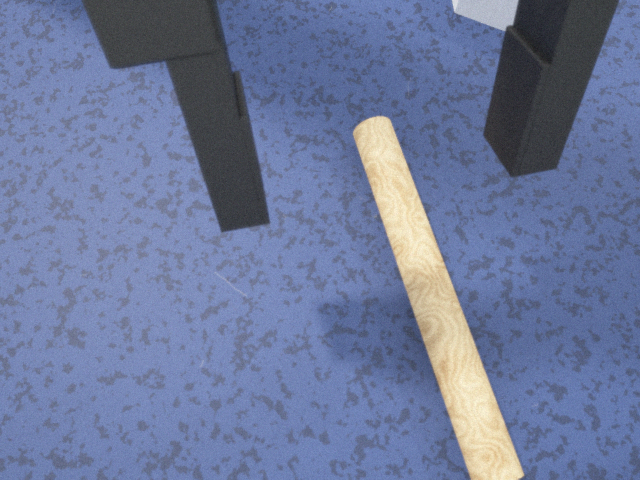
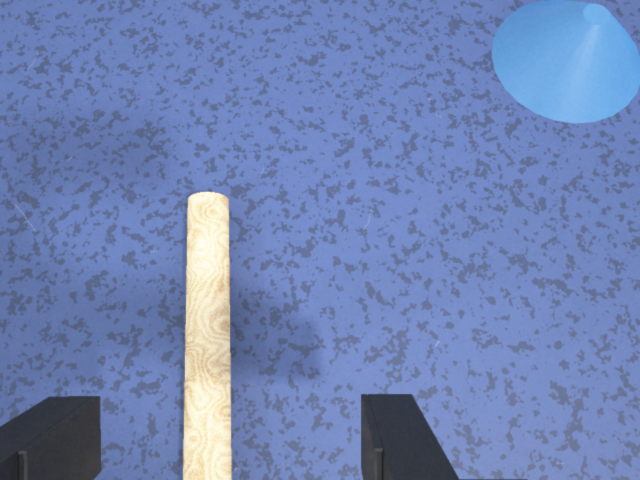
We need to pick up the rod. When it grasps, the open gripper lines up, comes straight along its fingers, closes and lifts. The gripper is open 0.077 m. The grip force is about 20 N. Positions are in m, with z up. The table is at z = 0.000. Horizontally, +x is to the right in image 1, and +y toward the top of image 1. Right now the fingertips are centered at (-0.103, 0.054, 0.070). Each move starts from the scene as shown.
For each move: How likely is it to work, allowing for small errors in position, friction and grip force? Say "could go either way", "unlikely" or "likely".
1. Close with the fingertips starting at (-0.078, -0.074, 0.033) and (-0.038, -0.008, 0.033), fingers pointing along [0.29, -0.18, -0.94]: unlikely
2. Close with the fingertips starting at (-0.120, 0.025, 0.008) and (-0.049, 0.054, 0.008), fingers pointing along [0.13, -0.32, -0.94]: likely
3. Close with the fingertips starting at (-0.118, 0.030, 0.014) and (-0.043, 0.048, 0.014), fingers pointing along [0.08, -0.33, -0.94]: could go either way
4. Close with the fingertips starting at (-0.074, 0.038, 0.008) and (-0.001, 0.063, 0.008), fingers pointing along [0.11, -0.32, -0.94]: unlikely
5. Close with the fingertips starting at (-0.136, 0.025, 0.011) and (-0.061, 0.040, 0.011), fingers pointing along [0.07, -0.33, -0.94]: likely
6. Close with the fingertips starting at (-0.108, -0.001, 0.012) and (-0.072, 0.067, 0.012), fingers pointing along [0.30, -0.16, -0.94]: unlikely
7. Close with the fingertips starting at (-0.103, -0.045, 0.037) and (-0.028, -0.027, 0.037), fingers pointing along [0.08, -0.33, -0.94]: unlikely
